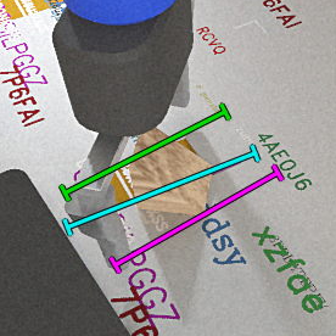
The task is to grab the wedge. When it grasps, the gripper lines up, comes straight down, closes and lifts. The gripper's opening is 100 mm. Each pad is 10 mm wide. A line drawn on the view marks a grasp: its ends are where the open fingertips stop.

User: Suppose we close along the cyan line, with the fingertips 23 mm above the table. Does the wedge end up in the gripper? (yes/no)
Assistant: no
